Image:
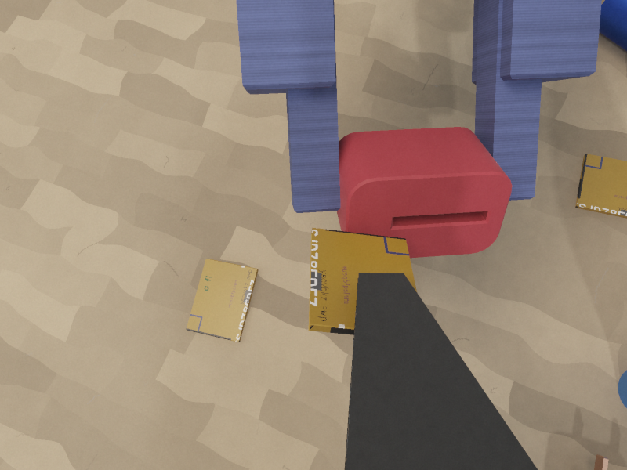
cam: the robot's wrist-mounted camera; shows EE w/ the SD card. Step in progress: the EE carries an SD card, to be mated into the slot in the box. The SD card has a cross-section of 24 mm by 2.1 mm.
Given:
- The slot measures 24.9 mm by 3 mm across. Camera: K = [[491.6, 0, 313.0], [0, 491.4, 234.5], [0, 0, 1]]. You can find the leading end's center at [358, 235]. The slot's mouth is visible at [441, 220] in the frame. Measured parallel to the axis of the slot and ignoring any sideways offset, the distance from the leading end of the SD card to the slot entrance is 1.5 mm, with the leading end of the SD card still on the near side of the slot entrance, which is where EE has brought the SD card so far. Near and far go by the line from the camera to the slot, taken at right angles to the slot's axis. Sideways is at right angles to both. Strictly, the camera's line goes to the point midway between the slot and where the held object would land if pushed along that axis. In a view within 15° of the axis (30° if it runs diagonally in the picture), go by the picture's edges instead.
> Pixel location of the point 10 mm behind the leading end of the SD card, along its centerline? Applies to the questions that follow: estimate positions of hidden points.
[360, 261]
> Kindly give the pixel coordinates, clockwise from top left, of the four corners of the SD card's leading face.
[312, 227], [405, 237], [403, 244], [311, 233]
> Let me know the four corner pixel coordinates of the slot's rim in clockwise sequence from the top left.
[394, 218], [488, 212], [486, 221], [393, 227]
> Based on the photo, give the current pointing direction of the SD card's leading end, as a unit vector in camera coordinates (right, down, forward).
[0.01, -0.62, 0.78]
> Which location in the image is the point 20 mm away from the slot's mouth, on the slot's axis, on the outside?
[467, 272]
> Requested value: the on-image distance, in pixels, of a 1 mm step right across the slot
4.0
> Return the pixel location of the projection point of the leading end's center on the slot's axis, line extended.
[442, 223]
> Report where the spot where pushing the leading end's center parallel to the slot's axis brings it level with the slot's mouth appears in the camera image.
[357, 232]
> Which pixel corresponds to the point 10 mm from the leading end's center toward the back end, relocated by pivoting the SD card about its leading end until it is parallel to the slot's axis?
[365, 261]
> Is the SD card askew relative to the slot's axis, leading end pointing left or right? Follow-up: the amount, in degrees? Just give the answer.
right, 6°
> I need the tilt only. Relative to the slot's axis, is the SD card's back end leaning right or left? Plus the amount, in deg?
left, 6°
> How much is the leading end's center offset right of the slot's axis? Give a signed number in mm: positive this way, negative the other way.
-20.8
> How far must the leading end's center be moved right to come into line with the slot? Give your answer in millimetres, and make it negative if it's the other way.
+20.8
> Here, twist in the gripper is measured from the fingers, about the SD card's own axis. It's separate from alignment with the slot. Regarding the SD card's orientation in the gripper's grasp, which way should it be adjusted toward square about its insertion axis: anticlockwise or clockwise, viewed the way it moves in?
Anticlockwise
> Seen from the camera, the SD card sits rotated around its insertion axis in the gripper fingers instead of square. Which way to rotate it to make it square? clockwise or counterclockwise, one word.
counterclockwise
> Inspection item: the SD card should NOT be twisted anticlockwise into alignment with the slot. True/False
False
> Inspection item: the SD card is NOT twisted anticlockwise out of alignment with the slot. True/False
True
